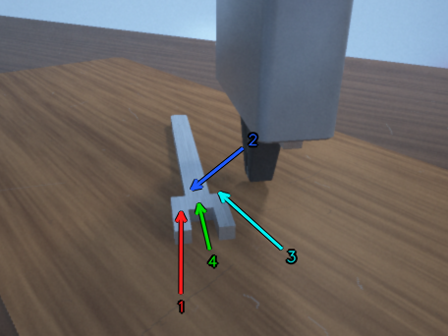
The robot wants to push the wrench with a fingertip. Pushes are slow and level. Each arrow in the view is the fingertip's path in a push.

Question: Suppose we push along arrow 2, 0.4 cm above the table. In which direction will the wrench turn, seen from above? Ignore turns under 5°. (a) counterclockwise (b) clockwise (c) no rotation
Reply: b
